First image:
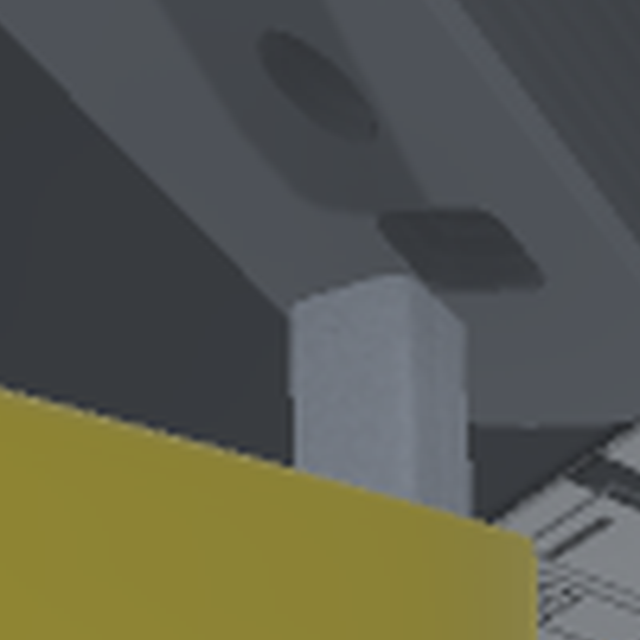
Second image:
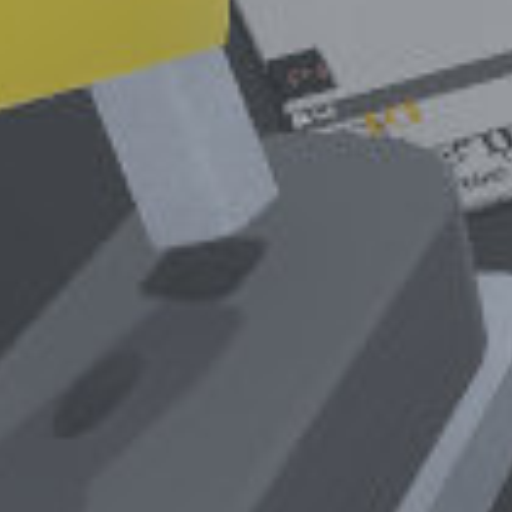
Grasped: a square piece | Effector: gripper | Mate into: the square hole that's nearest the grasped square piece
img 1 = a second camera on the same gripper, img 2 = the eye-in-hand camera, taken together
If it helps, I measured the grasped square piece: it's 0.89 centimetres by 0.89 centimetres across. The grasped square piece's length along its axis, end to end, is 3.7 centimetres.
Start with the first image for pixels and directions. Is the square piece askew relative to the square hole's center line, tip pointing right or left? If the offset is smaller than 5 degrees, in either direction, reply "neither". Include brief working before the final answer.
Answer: Tip at (377,315)
10 mm back along its center line: (382,454)
If it were straight, that would be at (340,451)
The difference has a component of 41.5 px right
At about 16.12 px/mm, that's 41.5 / 16.12 = 2.6 mm
Its rear end leans asin(2.6 / 10) = 15° that way, so its tip points left
Answer: Left

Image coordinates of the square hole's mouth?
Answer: (457,252)

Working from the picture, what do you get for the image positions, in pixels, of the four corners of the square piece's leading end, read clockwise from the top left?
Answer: (280,303), (404,266), (471,326), (352,360)

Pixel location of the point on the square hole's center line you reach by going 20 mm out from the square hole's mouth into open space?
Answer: (385,525)

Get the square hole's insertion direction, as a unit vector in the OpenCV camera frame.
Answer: [0.18, -0.90, 0.39]

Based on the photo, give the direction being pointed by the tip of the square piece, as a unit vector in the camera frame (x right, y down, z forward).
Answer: [-0.08, -0.92, 0.38]

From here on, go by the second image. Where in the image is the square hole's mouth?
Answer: (201,265)

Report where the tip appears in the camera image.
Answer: (217,221)

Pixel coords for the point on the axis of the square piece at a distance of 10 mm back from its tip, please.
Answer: (173,110)

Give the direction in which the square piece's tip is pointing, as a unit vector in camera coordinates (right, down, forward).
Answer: [0.34, 0.92, 0.19]

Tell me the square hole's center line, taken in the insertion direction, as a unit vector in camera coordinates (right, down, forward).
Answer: [0.18, 0.90, 0.39]

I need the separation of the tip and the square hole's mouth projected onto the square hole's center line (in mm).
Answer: 5.5 mm

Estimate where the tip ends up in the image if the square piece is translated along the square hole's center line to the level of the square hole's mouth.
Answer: (231,279)

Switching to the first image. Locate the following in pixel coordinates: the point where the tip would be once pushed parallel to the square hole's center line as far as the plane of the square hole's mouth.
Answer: (397,242)

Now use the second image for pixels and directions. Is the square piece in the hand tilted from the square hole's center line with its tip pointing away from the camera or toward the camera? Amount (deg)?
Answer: Toward, 13 degrees

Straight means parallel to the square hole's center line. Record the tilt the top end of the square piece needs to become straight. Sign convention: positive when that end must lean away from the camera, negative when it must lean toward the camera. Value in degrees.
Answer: -13°
